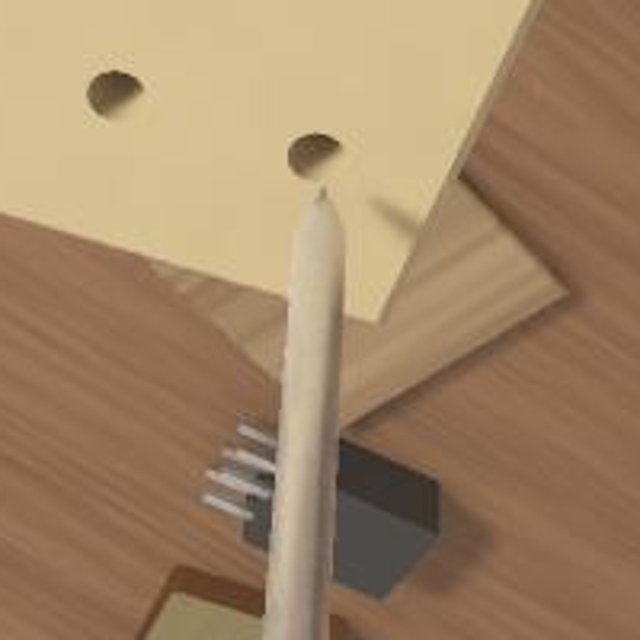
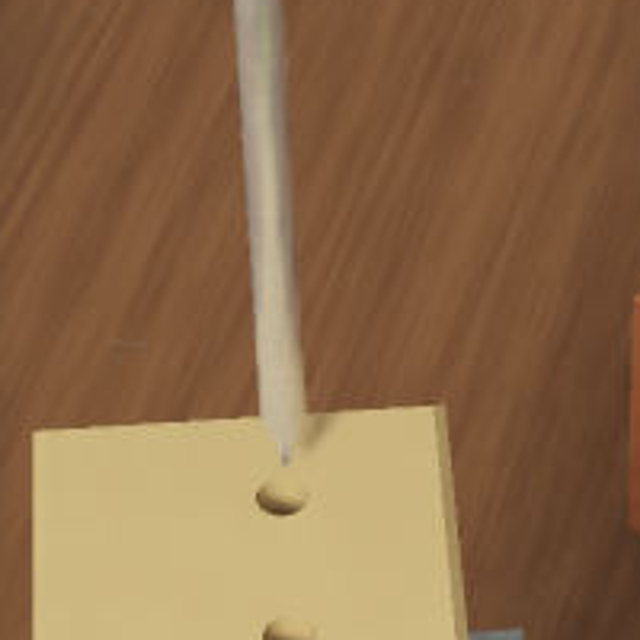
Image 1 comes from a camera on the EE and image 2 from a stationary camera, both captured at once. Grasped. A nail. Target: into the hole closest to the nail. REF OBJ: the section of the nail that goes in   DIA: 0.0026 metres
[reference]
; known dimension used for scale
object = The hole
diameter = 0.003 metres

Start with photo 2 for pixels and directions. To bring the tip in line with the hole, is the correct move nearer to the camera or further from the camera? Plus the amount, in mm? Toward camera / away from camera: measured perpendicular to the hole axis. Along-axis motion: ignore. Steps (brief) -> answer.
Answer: Photo 2: tip at (286, 463), hole at (282, 497)
Photo 1: tip at (323, 190), hole at (316, 157)
Let g be the gap along the axis, d the offset away from photo 2's camera, and s the offset to the right in photo 2
s ≈ 0.3 mm
In photo 2 it looks 1.9 mm out along the axis: 0.69 g + 0.72 d = 1.9
In photo 1 it looks 0.5 mm across the axis (right is positive): 0.96 d - 0.28 s = 0.5
Solving: g = 2.1 mm, d = 0.6 mm
Answer: 0.6 mm nearer

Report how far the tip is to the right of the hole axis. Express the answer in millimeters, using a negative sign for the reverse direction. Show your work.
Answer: Tip at (286, 463), hole at (282, 497)
Gap along the axis ≈ 2.1 mm
Pushed straight in, it lands at (287, 489)
Its miss has a component of 5.8 px to the right
Scale that way ≈ 17.95 px/mm
Offset = 5.8 / 17.95 = 0.3 mm
Answer: 0.3

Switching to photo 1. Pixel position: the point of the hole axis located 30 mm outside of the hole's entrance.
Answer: (286, 602)

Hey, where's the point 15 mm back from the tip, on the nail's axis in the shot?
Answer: (311, 393)

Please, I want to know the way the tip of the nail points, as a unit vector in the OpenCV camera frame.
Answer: [0.05, -0.61, 0.79]

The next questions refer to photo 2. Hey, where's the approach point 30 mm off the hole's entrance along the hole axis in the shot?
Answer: (258, 91)

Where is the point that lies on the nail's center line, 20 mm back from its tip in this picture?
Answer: (270, 198)

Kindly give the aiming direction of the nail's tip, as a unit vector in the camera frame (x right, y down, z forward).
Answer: [-0.03, 0.75, 0.67]

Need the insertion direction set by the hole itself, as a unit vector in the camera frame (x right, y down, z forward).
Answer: [-0.03, 0.75, 0.67]

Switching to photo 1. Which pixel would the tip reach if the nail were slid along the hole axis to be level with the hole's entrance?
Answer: (325, 166)

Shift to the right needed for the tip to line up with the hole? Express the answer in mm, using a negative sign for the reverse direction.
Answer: -0.5

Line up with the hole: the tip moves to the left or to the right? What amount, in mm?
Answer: 0.5 mm left
